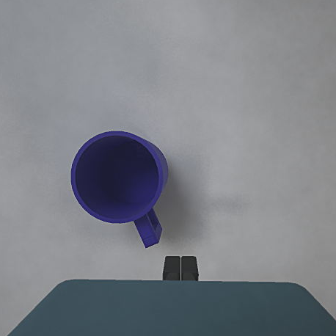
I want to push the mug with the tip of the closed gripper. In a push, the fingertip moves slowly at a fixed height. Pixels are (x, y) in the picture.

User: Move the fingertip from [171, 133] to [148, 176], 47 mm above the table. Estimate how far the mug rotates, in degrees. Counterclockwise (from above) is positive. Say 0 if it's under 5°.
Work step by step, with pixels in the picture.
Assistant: In the picture, it goes mostly down.
The center of mass is at [131, 180]. Projected to the push's height, it's at [127, 181].
The push's line passes right of the center of mass.
Pushing down, right of the center of mass, turns it clockwise.
Answer: -18
